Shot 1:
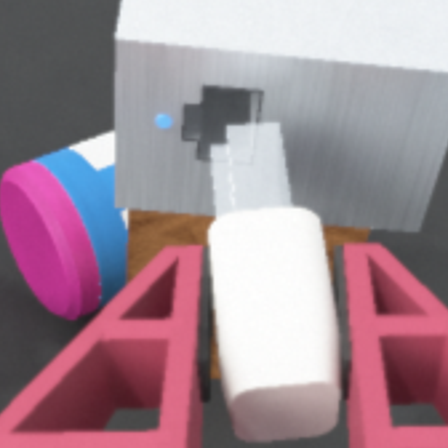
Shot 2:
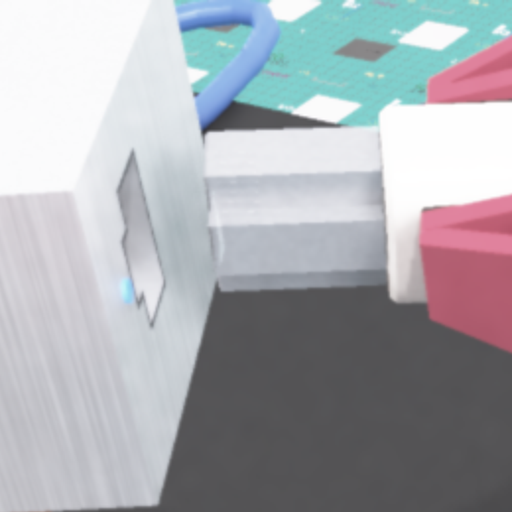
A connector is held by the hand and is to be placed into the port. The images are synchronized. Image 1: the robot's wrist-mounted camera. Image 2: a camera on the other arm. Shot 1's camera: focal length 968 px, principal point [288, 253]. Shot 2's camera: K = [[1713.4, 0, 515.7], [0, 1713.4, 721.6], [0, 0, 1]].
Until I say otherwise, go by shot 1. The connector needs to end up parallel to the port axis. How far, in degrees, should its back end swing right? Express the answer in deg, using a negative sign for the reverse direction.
-5.6

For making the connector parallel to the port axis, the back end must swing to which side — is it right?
No

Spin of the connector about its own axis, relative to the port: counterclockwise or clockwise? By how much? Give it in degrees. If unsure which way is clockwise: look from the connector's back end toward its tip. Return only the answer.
7.6° counterclockwise

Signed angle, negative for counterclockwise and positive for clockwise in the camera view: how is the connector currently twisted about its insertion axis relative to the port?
-7.6°

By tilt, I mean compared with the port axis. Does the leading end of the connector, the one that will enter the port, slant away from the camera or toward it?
toward

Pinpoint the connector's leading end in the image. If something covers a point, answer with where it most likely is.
[253, 154]

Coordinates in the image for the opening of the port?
[228, 126]

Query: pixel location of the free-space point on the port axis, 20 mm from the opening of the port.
[224, 233]

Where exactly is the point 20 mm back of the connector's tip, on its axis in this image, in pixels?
[269, 278]

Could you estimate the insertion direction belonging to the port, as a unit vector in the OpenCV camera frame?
[-0.02, -0.73, 0.68]

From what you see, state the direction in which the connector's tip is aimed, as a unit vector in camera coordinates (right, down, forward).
[-0.11, -0.79, 0.61]

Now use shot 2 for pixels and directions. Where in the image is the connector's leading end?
[212, 213]

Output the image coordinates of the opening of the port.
[142, 239]

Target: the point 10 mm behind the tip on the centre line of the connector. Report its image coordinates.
[327, 208]

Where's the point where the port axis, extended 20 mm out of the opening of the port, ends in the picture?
[373, 225]

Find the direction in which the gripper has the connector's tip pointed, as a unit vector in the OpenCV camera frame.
[-1.00, 0.06, -0.08]

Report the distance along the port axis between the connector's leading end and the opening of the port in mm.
6 mm

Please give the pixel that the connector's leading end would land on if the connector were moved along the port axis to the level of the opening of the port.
[147, 217]

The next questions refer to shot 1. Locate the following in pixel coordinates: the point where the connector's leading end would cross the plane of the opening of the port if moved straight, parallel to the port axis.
[253, 126]

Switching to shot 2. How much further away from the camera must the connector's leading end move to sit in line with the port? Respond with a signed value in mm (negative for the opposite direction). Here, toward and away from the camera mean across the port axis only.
-3

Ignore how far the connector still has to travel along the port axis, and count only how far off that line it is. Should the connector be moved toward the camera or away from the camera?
toward the camera
